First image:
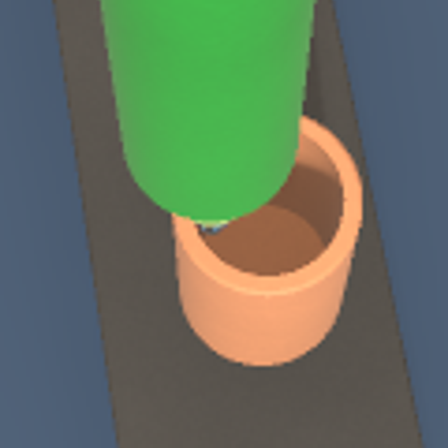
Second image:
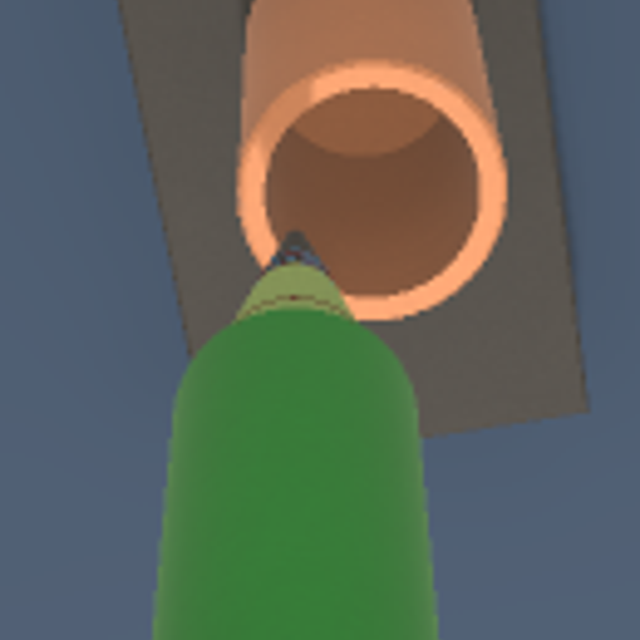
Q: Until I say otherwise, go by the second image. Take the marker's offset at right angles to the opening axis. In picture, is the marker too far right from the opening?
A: No
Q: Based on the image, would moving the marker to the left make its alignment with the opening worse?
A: Yes
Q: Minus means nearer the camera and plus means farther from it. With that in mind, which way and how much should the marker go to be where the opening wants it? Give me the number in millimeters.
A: -3.0 mm
